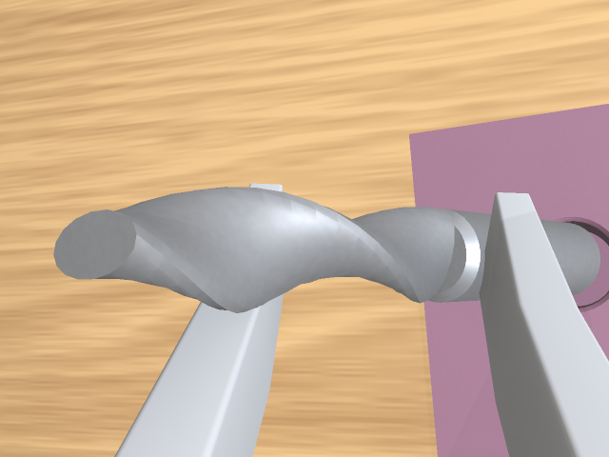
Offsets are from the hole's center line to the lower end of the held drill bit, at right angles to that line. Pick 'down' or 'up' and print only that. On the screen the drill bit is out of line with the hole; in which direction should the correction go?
down

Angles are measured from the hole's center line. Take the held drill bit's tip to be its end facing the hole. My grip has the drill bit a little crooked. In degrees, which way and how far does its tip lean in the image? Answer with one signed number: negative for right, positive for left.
-21°
